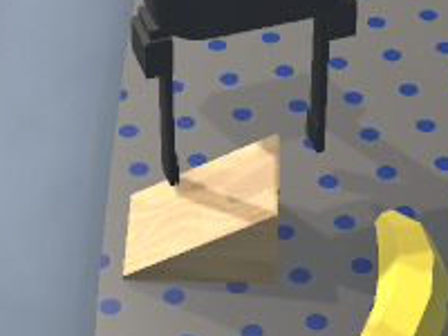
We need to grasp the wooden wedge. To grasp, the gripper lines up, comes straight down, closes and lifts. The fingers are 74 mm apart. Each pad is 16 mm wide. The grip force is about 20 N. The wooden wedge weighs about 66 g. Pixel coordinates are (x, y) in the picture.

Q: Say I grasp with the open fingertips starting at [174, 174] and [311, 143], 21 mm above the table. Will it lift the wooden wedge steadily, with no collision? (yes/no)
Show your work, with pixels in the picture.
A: Way in: clear.
The fingers overlap it by 14 mm from their tips.
They meet a corner or a slope.
That's too steep for friction to hold.
Answer: no
